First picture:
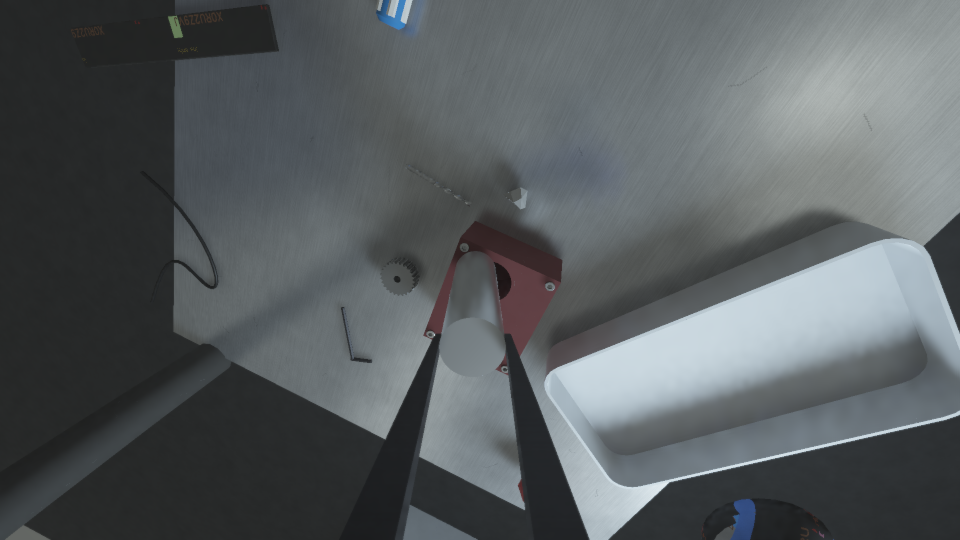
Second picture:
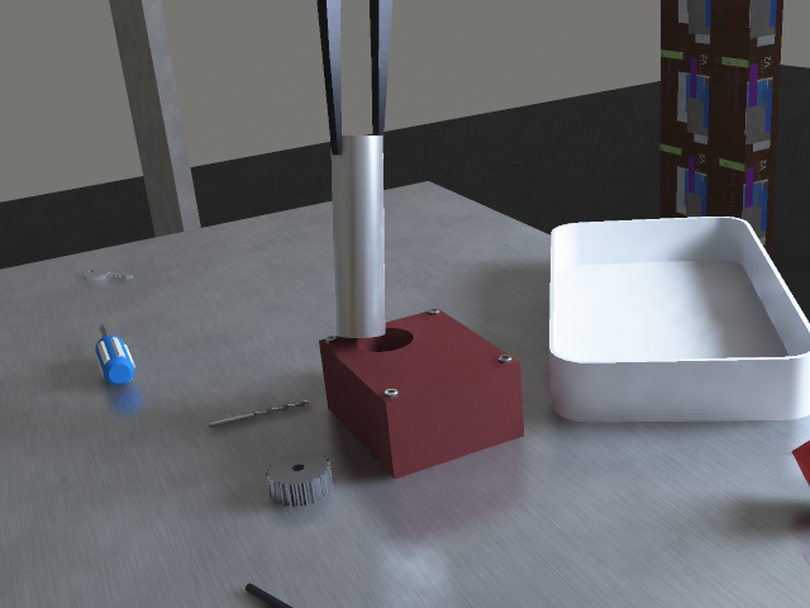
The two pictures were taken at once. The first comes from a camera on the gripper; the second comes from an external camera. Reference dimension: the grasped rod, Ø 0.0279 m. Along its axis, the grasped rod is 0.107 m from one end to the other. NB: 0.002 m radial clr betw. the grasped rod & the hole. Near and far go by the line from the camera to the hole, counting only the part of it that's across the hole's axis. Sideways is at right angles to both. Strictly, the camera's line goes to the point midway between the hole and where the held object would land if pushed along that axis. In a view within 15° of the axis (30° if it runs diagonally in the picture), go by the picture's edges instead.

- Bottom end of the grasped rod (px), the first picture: [475, 270]
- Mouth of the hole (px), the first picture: [489, 281]
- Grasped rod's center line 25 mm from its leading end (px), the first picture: [475, 282]
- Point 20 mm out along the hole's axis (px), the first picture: [483, 294]
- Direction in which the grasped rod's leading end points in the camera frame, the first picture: [0.00, -0.30, 0.95]
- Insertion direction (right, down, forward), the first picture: [0.22, -0.38, 0.90]
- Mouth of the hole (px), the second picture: [384, 339]
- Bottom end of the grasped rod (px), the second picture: [359, 333]
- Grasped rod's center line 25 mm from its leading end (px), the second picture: [359, 288]
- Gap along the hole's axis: 4.8 mm
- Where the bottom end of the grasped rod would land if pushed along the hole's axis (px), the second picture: [360, 341]
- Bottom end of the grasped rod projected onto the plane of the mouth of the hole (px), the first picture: [477, 267]

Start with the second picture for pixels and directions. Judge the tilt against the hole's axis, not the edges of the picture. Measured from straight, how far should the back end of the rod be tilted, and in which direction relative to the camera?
13°, toward the camera

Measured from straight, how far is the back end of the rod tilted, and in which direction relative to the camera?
13°, away from the camera

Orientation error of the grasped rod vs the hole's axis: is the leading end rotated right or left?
Left

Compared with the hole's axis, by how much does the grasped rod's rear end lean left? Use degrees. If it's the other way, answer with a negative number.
-6

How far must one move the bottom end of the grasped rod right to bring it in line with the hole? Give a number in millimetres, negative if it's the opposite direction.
13.2
